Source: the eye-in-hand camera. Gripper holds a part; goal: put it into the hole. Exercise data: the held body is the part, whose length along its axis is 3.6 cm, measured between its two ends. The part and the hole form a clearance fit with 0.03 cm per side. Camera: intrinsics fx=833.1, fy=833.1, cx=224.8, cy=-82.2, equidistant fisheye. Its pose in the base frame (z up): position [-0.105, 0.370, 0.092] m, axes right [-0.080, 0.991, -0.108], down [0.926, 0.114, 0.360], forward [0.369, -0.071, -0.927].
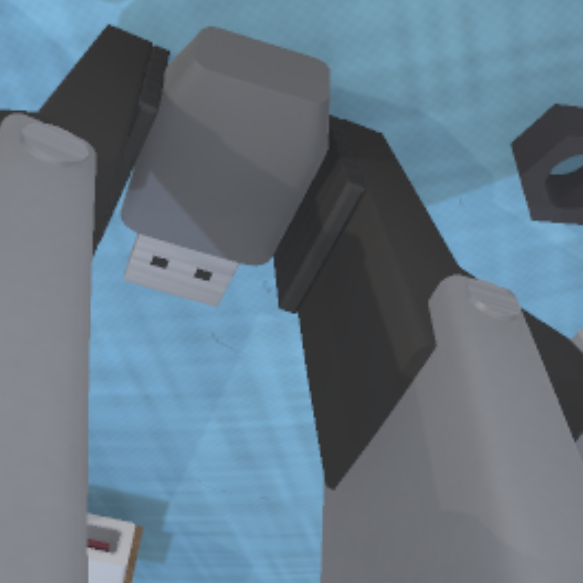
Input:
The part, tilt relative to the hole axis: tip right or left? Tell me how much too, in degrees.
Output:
left, 8°
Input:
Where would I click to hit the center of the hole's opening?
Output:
(84, 535)
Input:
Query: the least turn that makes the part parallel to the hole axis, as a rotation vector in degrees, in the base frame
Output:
[0, -5, 8]
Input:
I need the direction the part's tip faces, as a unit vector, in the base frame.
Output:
[0.97, -0.21, -0.08]
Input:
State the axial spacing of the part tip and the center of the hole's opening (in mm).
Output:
75.5 mm
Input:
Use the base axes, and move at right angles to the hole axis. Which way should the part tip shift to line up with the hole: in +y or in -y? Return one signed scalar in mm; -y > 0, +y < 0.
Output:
7.4
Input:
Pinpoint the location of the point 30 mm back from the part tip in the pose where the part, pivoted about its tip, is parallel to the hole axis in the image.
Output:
(208, 85)
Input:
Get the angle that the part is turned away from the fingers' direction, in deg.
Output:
71°
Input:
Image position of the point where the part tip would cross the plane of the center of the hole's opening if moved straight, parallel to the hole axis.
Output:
(126, 534)
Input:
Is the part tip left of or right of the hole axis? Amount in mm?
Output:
right, 7.6 mm
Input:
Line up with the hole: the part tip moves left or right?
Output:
left
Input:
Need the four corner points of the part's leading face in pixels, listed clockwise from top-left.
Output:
(129, 254), (221, 280), (217, 308), (122, 281)
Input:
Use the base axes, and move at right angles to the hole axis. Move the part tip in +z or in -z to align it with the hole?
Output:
+z
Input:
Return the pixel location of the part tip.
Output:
(173, 281)
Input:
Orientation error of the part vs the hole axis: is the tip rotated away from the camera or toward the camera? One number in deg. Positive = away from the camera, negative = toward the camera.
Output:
5
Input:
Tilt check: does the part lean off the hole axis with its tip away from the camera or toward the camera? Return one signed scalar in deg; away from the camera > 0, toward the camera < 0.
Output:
5
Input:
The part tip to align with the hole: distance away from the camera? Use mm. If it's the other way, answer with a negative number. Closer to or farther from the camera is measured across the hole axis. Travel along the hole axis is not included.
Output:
-1.5
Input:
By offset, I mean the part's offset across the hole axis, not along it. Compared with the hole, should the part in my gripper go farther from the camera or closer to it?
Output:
It should go closer to the camera.
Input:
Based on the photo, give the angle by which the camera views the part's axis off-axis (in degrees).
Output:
38°
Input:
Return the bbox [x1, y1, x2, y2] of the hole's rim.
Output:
[48, 516, 121, 553]
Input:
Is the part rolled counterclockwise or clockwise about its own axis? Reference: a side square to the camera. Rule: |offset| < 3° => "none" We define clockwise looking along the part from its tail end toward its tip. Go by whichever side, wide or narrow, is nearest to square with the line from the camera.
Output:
counterclockwise
